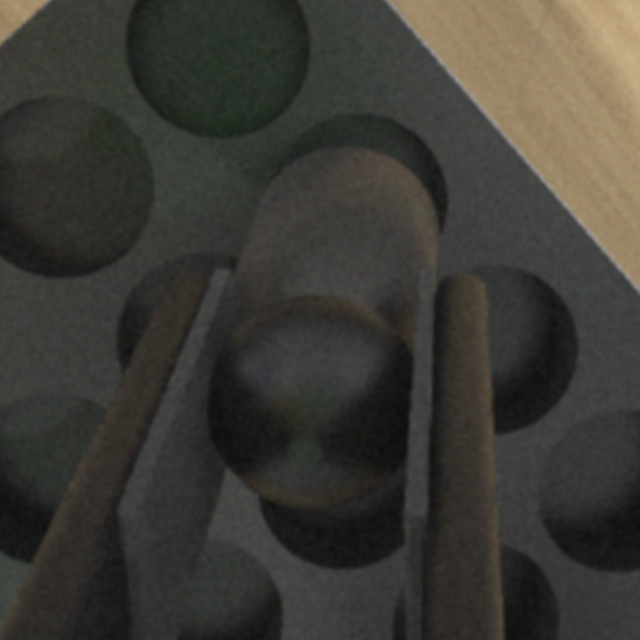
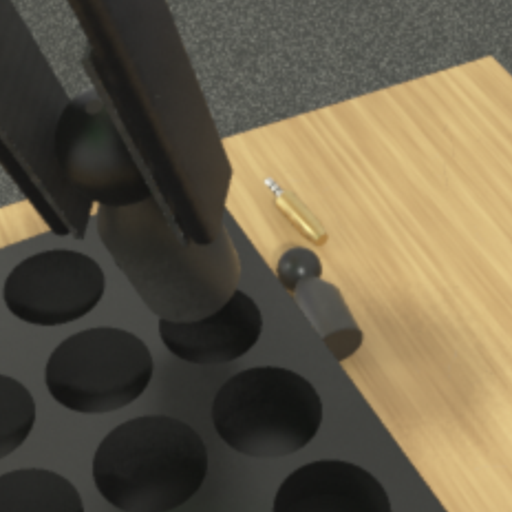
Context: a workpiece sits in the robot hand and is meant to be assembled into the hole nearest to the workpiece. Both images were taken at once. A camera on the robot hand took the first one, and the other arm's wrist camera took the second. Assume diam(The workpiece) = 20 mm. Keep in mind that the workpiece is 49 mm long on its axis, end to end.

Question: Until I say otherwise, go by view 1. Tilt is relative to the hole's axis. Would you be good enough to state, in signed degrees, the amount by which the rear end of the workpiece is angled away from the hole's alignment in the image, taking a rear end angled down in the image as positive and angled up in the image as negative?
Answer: +15°
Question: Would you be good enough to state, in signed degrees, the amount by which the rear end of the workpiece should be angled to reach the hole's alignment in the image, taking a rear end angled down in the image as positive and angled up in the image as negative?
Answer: -15°
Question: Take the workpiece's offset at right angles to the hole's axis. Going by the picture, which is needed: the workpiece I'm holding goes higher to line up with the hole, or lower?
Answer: higher
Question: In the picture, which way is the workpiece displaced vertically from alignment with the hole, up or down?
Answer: Down
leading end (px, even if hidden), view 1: [348, 233]
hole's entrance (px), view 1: [359, 202]
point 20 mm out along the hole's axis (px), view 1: [375, 216]
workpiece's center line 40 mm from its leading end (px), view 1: [315, 399]
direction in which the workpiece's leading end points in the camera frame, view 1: [0.00, -0.38, 0.93]
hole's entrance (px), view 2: [210, 323]
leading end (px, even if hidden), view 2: [189, 276]
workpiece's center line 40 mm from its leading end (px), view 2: [116, 147]
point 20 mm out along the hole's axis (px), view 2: [204, 255]
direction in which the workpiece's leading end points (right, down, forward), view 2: [0.18, 0.36, 0.92]
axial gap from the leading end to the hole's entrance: 15.7 mm
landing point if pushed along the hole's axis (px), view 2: [195, 328]
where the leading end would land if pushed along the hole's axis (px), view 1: [338, 220]
